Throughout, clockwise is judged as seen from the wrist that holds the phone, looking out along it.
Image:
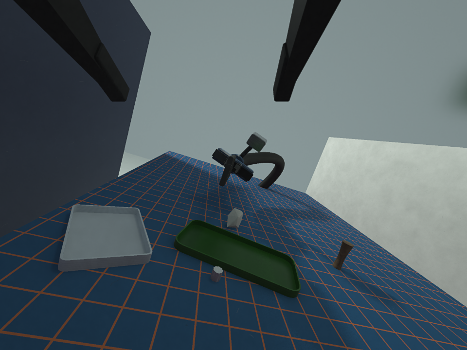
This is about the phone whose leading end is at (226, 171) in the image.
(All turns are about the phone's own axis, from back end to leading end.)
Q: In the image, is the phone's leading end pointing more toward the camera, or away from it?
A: Toward
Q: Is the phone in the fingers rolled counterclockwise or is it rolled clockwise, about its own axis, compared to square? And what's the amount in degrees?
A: Clockwise, 16°
